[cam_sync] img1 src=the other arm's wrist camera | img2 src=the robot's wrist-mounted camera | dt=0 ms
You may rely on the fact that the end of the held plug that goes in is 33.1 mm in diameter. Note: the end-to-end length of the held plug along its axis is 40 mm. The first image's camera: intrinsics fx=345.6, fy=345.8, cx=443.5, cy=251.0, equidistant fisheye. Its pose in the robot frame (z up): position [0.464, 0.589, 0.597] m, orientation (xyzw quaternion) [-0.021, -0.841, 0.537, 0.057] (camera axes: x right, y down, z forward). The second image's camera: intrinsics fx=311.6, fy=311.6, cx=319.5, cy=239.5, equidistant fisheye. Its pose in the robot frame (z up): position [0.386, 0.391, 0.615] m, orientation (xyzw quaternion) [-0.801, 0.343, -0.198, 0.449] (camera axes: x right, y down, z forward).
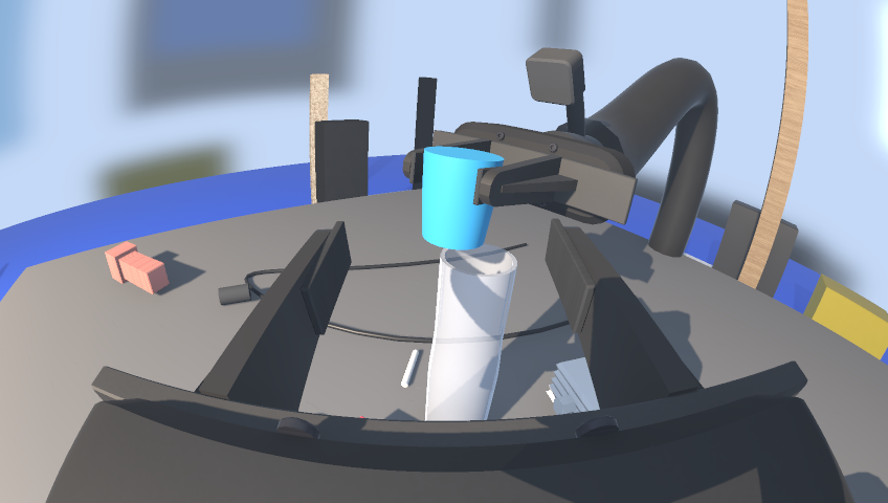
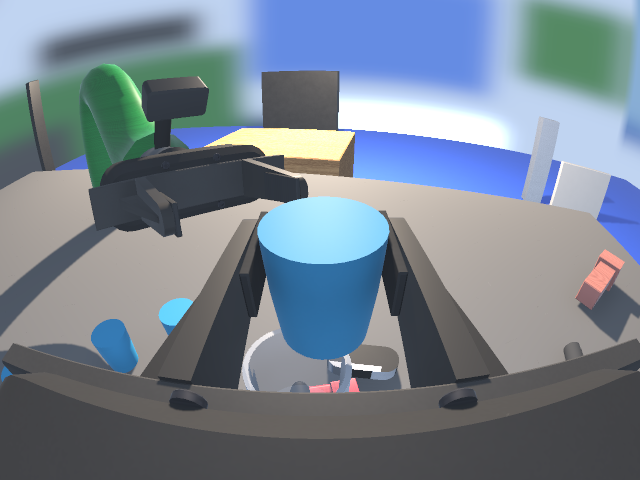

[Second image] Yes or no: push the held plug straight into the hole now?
No. Shift the held plug 9.8 mm left and 9.4 mm towards the camera. Then slide it straight in.
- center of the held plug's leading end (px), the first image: [453, 236]
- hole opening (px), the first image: [479, 257]
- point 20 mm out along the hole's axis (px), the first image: [483, 219]
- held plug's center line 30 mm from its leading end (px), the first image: [461, 174]
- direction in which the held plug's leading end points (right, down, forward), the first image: [-0.11, 0.90, 0.41]
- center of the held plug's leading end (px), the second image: [324, 325]
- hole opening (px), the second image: [296, 365]
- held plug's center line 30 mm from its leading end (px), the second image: [323, 253]
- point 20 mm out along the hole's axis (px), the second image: [293, 326]
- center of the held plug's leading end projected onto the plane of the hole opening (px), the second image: [323, 344]
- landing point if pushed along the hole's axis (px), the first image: [451, 256]
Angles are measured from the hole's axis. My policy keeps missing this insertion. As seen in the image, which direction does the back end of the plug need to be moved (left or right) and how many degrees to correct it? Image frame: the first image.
Left, 2 degrees
